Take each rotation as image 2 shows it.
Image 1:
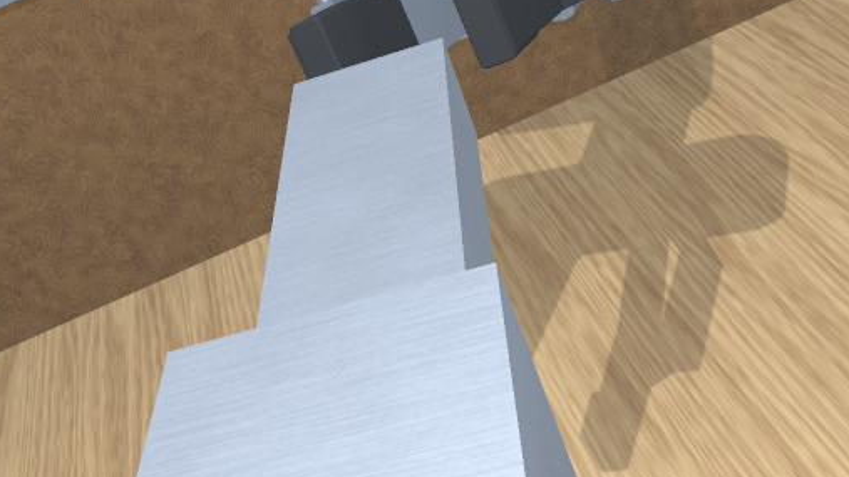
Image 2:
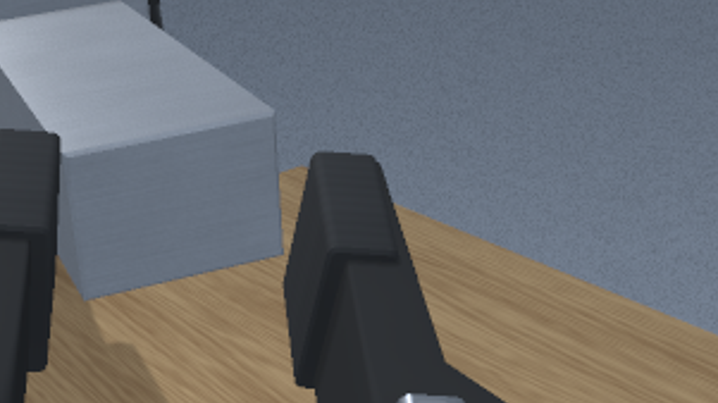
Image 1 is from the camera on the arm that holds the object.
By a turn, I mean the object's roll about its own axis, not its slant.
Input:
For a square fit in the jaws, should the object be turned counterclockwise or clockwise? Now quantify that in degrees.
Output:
20° counterclockwise

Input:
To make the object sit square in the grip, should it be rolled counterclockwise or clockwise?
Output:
Counterclockwise
